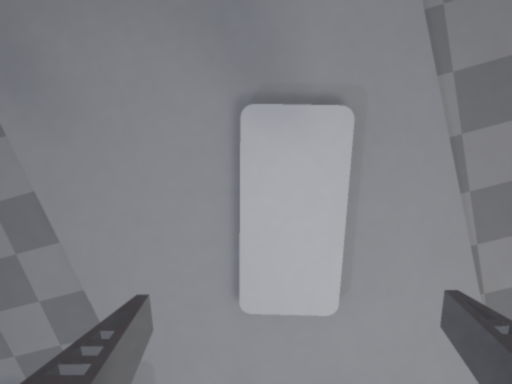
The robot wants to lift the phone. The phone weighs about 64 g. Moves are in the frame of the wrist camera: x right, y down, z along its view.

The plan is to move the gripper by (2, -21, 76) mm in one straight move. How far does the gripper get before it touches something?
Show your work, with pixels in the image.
Path of the gripper's tip: (295, 310) to (284, 232)
Height above the table: 110 mm to 31 mm
Nothing is in the way.
Answer: All the way

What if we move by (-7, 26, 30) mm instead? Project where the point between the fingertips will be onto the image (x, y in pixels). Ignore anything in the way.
(272, 346)

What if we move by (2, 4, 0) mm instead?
(300, 320)
